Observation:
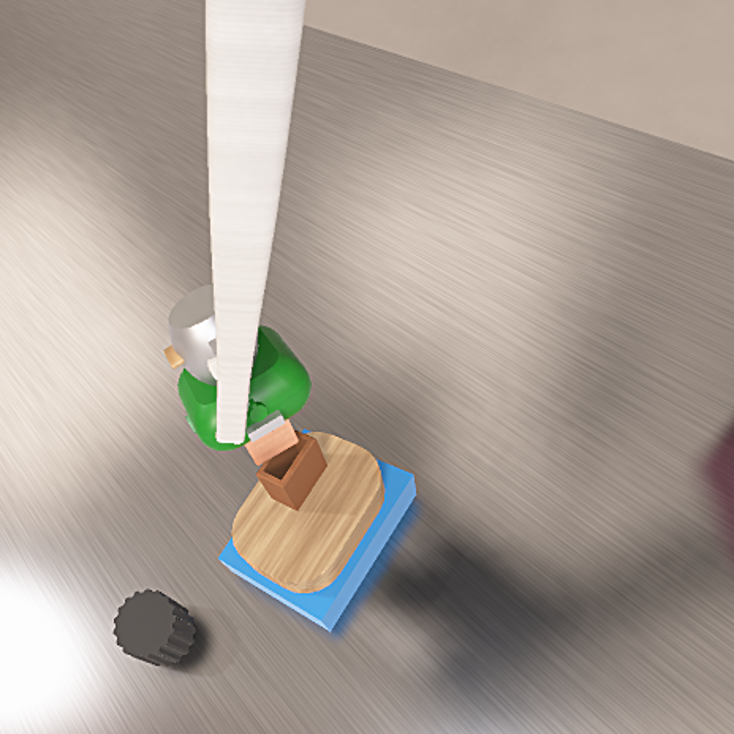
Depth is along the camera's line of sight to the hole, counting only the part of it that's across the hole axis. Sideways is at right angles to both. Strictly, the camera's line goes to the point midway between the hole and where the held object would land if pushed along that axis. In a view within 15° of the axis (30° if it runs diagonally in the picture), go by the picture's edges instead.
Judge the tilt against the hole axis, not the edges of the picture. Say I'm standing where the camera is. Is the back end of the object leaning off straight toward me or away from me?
Away
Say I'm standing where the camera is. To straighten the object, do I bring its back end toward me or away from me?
Toward
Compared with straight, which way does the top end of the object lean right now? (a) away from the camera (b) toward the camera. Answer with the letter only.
a
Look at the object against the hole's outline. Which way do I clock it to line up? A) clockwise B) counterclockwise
B
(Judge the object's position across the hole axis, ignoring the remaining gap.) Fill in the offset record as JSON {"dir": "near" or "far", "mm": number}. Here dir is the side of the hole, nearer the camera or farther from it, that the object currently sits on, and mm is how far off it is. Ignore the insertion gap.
{"dir": "far", "mm": 2}
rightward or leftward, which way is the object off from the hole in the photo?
leftward
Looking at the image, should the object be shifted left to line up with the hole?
No
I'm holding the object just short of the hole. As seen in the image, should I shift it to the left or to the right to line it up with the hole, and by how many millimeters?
To the right, 1 mm
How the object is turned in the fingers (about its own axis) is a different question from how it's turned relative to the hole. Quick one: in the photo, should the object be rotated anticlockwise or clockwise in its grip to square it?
It should be rotated clockwise in its grip.
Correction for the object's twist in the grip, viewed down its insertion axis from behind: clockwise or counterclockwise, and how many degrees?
Clockwise 25°
